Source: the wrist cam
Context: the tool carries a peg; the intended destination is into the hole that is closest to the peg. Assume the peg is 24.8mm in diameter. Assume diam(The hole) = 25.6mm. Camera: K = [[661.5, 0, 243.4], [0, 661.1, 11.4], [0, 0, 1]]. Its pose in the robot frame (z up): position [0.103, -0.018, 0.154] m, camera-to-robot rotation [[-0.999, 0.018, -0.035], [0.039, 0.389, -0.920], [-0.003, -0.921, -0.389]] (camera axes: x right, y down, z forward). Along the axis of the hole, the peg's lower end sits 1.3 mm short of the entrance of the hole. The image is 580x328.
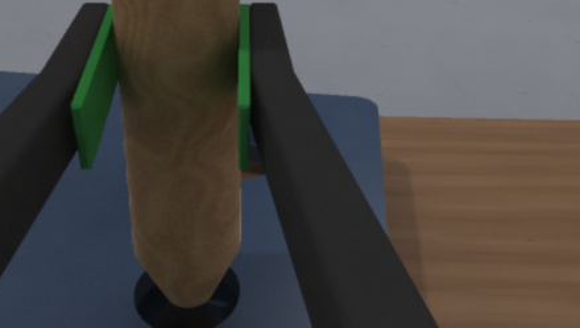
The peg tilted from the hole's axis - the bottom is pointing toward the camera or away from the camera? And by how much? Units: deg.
0°

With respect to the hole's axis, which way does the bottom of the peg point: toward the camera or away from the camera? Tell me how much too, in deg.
0°

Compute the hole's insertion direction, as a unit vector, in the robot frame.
[0.00, 0.00, -1.00]

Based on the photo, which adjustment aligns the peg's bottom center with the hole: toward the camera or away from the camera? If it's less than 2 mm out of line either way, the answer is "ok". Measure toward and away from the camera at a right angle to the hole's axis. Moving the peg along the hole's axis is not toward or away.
ok

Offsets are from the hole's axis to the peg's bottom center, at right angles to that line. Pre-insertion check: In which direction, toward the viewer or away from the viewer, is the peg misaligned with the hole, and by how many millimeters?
Toward the viewer, 0.6 mm

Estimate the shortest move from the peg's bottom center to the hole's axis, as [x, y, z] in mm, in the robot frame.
[0.7, -0.6, 0.0]

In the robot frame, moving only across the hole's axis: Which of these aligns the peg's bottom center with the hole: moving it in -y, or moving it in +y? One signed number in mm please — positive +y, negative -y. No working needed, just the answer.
-0.6

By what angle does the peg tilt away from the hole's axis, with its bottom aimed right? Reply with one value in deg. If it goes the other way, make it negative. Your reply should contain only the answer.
0
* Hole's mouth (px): (187, 290)
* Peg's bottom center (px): (189, 288)
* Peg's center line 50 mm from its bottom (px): (181, 107)
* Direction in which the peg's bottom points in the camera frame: [0.00, 0.92, 0.39]
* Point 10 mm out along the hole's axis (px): (185, 258)
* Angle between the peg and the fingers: 96°
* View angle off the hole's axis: 44°
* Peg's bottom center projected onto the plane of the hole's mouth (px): (189, 292)
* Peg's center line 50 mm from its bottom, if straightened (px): (181, 107)
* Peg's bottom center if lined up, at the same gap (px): (186, 286)
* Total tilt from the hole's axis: 0°
